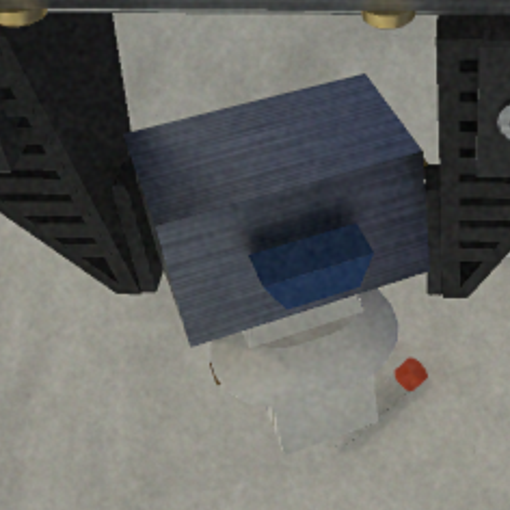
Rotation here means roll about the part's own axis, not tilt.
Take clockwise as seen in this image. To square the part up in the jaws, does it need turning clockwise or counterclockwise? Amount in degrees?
25° clockwise
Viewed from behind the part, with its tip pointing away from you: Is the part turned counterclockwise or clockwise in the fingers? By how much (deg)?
25° counterclockwise
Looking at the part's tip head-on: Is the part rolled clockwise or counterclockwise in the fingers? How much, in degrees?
25° clockwise
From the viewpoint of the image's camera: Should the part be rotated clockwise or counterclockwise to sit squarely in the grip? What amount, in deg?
25° clockwise
